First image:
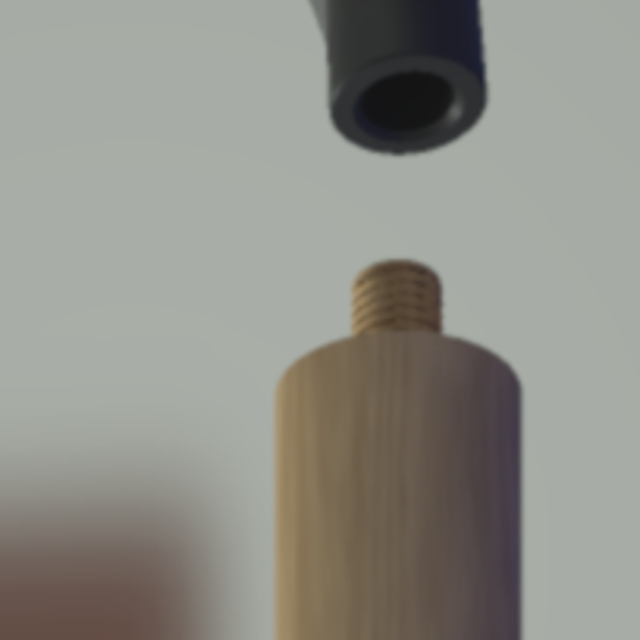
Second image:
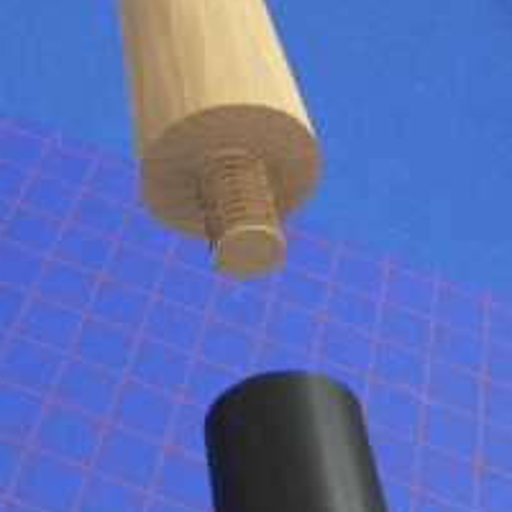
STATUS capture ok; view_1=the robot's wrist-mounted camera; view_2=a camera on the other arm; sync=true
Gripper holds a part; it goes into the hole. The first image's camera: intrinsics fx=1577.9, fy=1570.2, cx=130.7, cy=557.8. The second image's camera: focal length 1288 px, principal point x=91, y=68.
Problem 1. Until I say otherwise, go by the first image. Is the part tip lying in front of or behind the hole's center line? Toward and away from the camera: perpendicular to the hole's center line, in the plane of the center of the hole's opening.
in front
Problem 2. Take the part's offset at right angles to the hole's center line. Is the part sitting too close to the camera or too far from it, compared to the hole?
Too close
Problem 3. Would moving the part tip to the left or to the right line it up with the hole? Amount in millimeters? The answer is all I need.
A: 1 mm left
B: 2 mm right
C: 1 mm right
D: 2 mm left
B
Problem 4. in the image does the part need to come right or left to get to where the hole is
right
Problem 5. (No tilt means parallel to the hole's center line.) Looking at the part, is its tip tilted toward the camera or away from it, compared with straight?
away
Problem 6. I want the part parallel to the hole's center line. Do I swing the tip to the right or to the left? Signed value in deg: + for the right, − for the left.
-2
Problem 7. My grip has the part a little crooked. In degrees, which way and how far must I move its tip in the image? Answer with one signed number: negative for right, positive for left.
2°
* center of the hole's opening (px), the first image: x=408, y=108
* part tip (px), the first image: x=396, y=284
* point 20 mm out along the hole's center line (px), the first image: x=416, y=251
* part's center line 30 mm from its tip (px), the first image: x=397, y=525
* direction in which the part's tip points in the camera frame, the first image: [0.07, -0.89, 0.44]
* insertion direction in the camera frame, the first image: [0.02, -0.92, 0.40]
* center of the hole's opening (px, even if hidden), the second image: x=281, y=420
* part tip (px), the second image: x=248, y=253
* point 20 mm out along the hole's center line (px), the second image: x=257, y=294
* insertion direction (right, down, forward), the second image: [0.04, 0.59, -0.81]
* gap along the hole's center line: 25 mm
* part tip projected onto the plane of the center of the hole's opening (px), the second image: x=277, y=406
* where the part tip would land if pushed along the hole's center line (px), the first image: x=387, y=103
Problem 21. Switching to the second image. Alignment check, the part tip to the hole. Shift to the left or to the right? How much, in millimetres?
0 mm
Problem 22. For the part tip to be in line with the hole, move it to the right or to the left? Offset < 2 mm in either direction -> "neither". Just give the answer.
neither
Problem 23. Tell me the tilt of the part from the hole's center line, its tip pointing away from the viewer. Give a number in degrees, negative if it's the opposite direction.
+4
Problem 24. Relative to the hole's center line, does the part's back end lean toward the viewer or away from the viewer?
toward
